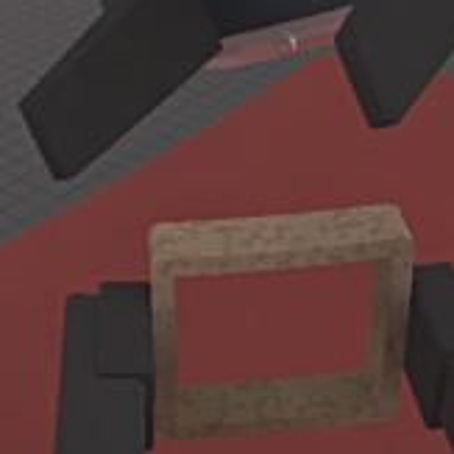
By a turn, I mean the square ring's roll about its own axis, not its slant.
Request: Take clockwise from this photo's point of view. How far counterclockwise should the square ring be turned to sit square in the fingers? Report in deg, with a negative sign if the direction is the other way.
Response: -2

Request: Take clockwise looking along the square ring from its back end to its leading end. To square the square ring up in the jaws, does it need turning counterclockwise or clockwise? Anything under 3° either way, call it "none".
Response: none
